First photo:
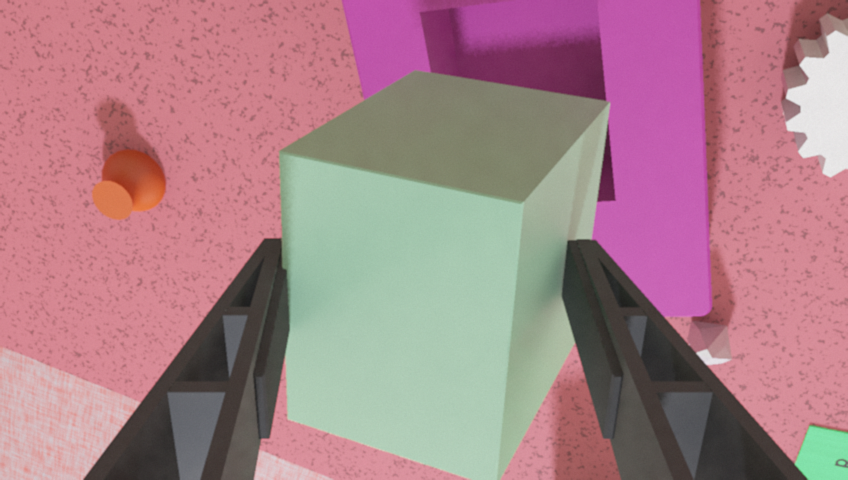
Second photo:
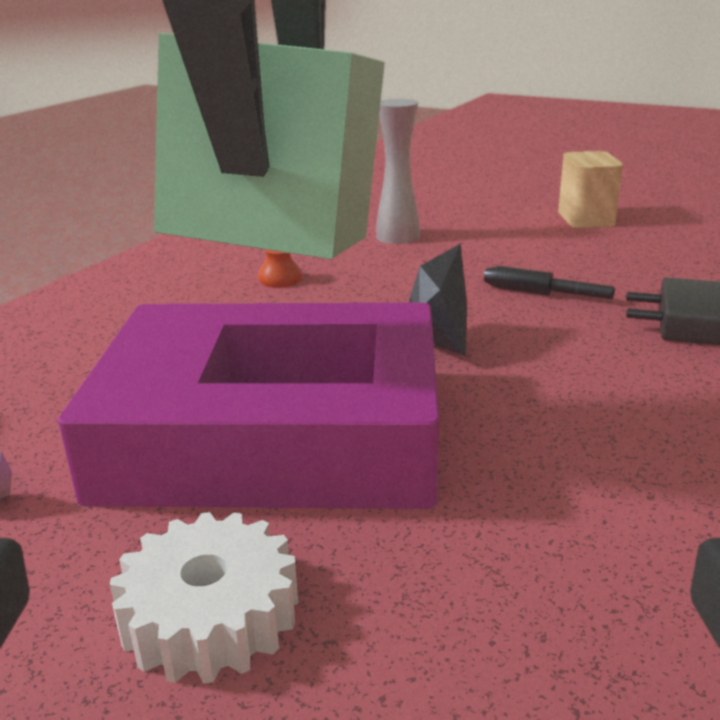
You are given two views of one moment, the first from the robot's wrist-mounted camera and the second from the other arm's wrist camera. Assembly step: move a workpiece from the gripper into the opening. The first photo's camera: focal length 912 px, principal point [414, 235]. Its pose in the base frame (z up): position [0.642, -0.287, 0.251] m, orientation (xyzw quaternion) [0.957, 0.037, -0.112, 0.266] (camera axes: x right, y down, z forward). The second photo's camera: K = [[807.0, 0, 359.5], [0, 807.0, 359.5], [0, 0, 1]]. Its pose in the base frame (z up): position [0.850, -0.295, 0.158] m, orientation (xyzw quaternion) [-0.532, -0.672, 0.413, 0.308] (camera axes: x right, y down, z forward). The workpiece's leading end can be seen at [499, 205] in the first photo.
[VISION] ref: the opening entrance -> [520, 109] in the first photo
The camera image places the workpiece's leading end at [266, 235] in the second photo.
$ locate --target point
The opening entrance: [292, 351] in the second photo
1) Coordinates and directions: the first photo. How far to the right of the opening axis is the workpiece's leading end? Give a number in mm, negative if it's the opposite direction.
2.6

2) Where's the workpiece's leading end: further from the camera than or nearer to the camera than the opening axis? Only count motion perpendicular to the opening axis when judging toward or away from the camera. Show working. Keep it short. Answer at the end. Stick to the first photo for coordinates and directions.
The first photo: leading end at [499, 205], opening at [520, 109]
The second photo: leading end at [266, 235], opening at [292, 351]
Let g be the gap along the axis, d the offset away from the first photo's camera, and s the offset to the right in the first photo
s ≈ 2.6 mm
In the first photo it looks 21.7 mm out along the axis: 0.4 g + 0.91 d - 0.01 s = 21.7
In the second photo it looks 37.7 mm out along the axis: 0.89 g + 0.25 d - 0.38 s = 37.7
Solving: g = 41.9 mm, d = 5.4 mm
So: Further

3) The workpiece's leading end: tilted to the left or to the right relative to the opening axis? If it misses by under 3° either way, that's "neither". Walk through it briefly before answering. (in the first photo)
Leading end at [499, 205]
50 mm back along its center line: [405, 308]
If it were straight, that would be at [454, 339]
The difference has a component of 57.2 px to the left
At about 5.62 px/mm, that's 57.2 / 5.62 = 10.2 mm
Its rear end leans asin(10.2 / 50) = 12° that way, so its leading end points to the right
So: Right

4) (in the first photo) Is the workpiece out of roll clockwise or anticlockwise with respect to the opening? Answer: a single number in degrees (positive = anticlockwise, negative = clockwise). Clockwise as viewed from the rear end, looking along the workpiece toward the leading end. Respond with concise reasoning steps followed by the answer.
Across its leading end, its midline runs from [411, 187] to [593, 226]
Matched to the opening, that would run from [412, 204] to [594, 207]
So it's rolled about 11° clockwise
So: -11

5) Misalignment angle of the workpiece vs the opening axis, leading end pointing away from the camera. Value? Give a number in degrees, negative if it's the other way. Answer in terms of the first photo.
2

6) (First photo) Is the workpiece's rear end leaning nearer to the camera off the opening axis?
Yes
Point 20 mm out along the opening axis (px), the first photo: [509, 141]
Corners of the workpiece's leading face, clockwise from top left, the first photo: [415, 69], [610, 101], [578, 336], [407, 291]
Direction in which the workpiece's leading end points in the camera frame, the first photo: [0.41, -0.39, 0.82]
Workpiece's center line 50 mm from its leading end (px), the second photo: [277, 70]
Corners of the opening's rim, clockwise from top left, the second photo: [223, 324], [376, 324], [373, 383], [197, 383]
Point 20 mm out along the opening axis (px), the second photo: [289, 298]
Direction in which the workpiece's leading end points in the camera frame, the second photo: [-0.10, 0.94, 0.32]
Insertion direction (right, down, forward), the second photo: [0.03, 0.88, 0.47]
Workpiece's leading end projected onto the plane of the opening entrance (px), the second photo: [275, 352]
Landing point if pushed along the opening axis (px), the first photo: [524, 129]

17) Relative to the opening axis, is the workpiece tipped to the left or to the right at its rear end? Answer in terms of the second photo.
Right

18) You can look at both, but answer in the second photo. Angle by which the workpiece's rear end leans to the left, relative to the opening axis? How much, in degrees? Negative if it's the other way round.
-8

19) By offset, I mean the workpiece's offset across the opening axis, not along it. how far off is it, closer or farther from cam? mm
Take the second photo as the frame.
farther, 0.8 mm

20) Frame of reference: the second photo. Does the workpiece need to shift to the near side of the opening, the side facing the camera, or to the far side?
near
